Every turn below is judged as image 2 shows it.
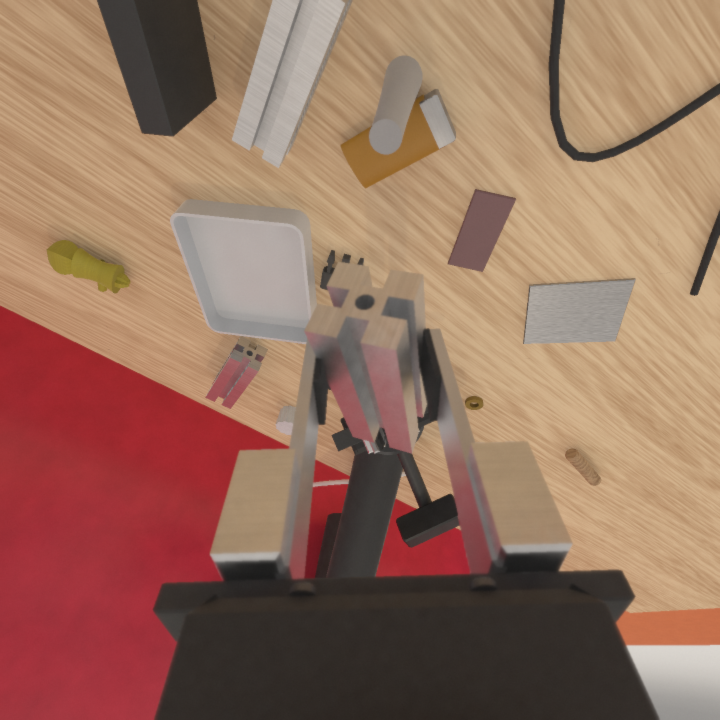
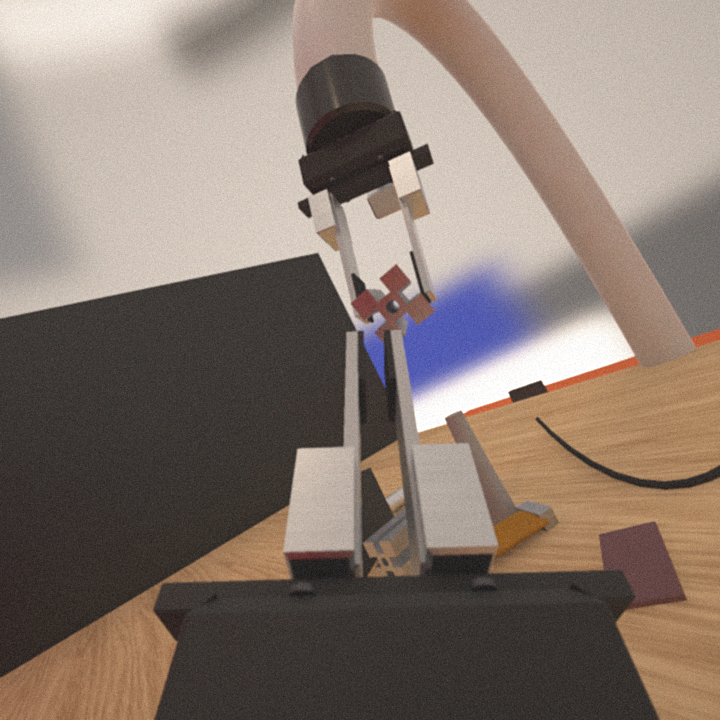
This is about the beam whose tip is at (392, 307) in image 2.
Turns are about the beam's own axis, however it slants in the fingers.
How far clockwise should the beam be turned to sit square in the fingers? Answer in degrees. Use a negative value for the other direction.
21
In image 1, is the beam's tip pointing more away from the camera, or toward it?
Away
